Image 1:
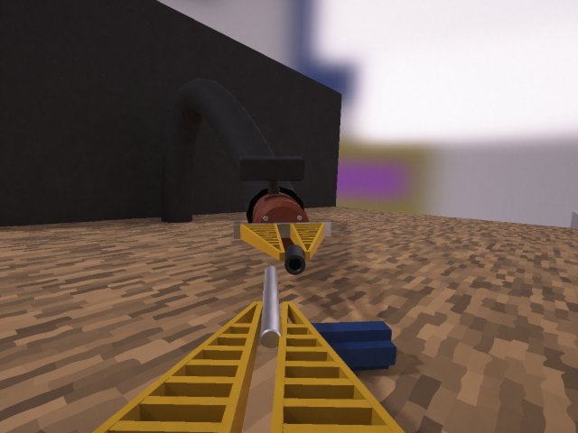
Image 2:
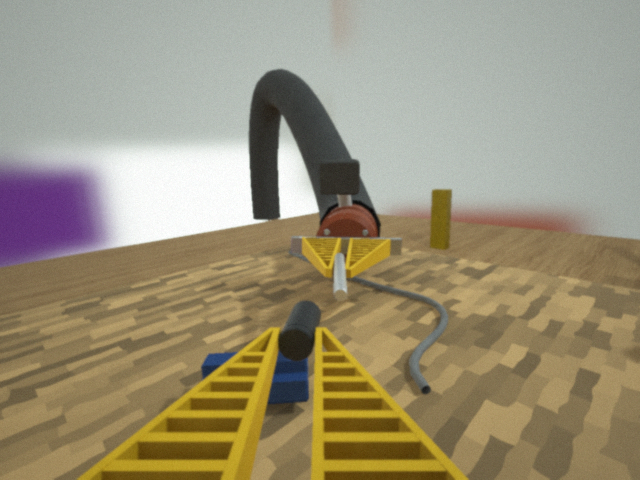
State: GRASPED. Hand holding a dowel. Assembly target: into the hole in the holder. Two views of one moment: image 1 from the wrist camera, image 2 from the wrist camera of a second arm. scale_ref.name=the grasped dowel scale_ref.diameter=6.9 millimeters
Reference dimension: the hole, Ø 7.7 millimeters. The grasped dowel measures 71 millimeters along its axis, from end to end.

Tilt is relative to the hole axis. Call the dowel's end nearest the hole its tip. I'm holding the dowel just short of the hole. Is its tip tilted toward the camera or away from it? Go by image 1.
Away from the camera.
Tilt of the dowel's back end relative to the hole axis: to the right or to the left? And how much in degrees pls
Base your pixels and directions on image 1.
Right, 3°
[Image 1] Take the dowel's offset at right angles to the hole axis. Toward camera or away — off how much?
1.9 mm toward the camera.
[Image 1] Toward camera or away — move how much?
1.9 mm away from the camera.
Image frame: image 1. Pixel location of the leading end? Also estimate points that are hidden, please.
(270, 271)
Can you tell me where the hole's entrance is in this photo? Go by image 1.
(295, 265)
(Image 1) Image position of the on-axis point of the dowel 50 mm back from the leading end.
(270, 311)
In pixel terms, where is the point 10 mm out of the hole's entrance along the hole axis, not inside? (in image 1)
(295, 270)
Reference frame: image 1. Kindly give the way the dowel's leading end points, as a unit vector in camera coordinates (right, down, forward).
[-0.06, -0.13, 0.99]
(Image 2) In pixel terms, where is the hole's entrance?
(306, 314)
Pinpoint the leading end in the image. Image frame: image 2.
(340, 294)
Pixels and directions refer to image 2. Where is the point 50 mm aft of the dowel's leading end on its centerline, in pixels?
(339, 265)
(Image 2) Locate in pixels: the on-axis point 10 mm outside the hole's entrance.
(309, 305)
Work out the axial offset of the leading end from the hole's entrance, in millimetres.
19.2 mm
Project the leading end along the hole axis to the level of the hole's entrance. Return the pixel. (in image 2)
(338, 310)
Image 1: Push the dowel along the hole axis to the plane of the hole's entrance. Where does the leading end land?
(272, 261)
